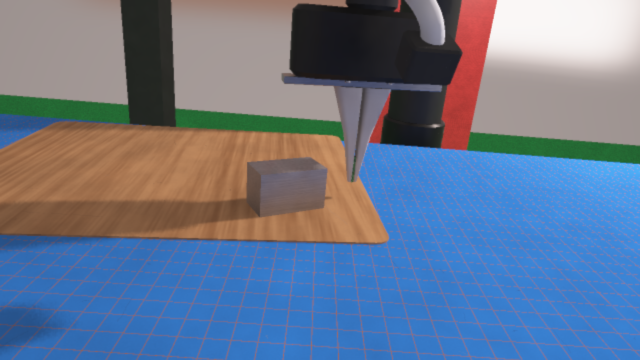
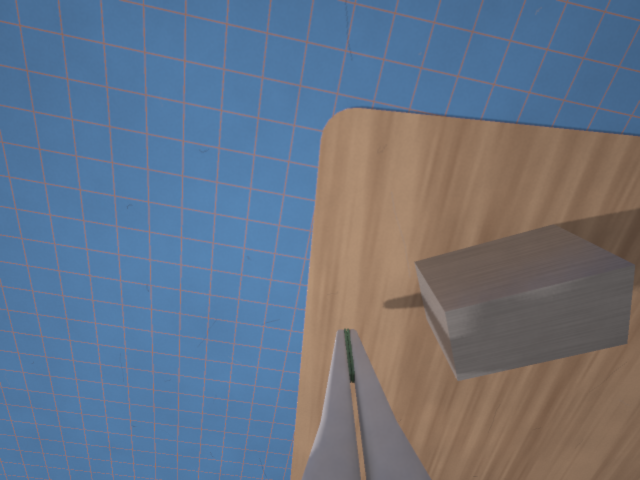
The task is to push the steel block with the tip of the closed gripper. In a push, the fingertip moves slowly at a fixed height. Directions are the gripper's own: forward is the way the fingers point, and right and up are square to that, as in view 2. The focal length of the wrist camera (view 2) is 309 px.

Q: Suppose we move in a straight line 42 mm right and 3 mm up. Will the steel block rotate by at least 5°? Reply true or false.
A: true

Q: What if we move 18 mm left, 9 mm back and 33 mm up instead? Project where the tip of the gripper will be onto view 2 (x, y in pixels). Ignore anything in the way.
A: (298, 274)
